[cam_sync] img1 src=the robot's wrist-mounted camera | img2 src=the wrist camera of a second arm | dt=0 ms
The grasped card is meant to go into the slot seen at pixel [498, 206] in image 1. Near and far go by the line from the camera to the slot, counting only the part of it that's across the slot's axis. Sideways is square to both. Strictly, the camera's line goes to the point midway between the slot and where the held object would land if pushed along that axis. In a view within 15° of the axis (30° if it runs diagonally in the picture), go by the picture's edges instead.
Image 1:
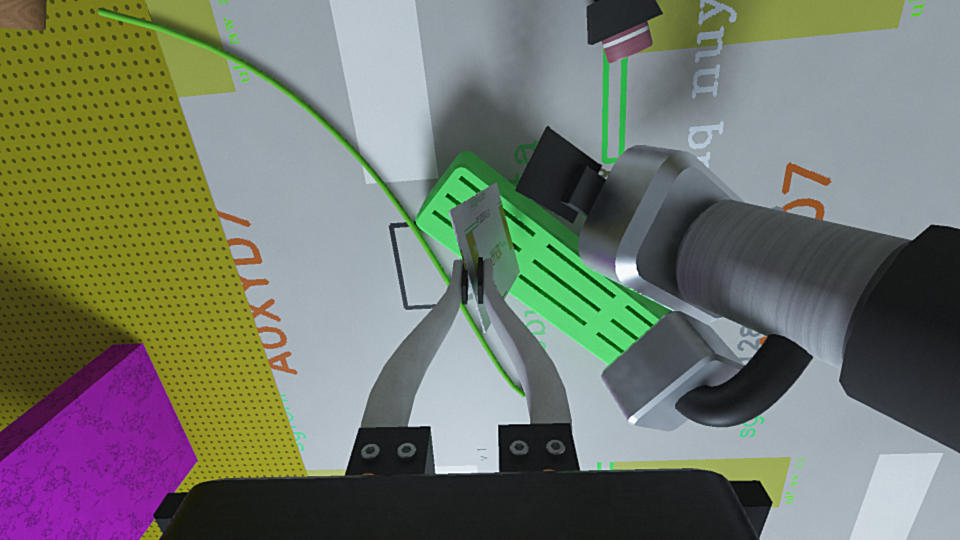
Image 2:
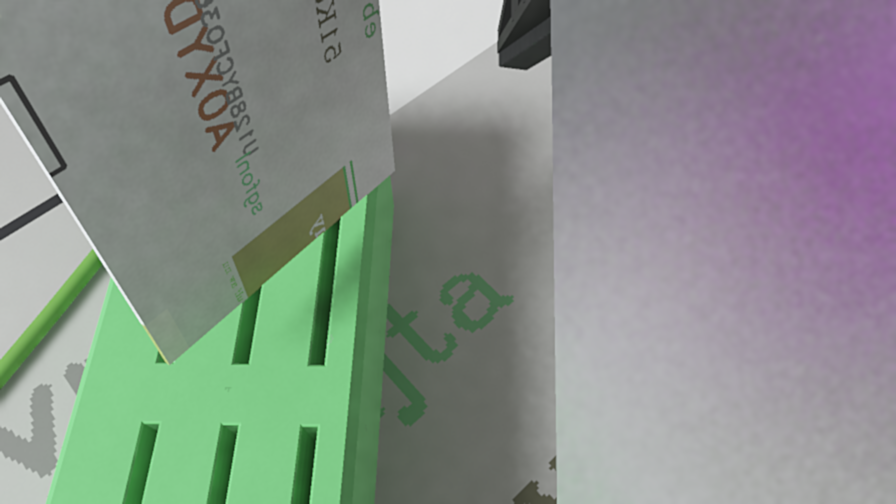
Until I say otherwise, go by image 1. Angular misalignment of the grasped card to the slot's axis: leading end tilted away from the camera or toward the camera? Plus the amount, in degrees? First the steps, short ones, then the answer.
Leading end at (508, 228)
50 mm back along its center line: (487, 250)
If it were straight, that would be at (507, 264)
The difference has a component of 11.9 px toward the camera
At about 1.89 px/mm, that's 11.9 / 1.89 = 6.3 mm
Its rear end leans asin(6.3 / 50) = 7° that way, so its leading end points away from the camera
Answer: Away, 7°

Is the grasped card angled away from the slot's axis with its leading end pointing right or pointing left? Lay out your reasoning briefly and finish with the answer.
Leading end at (508, 228)
50 mm back along its center line: (487, 250)
If it were straight, that would be at (507, 264)
The difference has a component of 20.4 px left
At about 2.07 px/mm, that's 20.4 / 2.07 = 9.9 mm
Its rear end leans asin(9.9 / 50) = 11° that way, so its leading end points right
Answer: Right

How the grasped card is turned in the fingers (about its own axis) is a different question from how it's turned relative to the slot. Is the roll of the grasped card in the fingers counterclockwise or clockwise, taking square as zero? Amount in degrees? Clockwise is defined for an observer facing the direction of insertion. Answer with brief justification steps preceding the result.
Across its leading end, its midline runs from (496, 184) to (519, 269)
Square in the fingers, that would run from (507, 183) to (508, 270)
So it's rolled about 14° counterclockwise
Answer: Counterclockwise, 14°

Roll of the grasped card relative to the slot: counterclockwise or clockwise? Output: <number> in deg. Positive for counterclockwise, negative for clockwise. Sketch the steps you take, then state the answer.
Across its leading end, its midline runs from (496, 184) to (519, 269)
Matched to the slot, that would run from (474, 198) to (541, 257)
So it's rolled about 35° clockwise
Answer: -35

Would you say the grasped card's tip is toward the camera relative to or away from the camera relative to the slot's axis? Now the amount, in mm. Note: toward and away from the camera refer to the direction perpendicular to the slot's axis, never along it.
Away, 10.0 mm

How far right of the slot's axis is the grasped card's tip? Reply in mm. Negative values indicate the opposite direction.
6.2
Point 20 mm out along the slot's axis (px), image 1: (497, 218)
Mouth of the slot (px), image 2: (333, 225)
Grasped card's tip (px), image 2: (295, 255)
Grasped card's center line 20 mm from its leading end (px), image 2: (270, 168)
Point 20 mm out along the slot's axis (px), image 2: (314, 164)
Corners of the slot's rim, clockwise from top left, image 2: (339, 112), (352, 112), (324, 364), (309, 364)
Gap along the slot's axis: 8.5 mm
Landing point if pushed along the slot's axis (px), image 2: (304, 276)
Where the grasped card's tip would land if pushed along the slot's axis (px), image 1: (508, 223)

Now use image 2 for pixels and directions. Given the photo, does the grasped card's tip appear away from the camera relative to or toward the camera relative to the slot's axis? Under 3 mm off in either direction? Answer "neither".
Toward

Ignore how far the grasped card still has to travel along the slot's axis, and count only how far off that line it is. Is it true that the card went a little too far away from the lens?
No
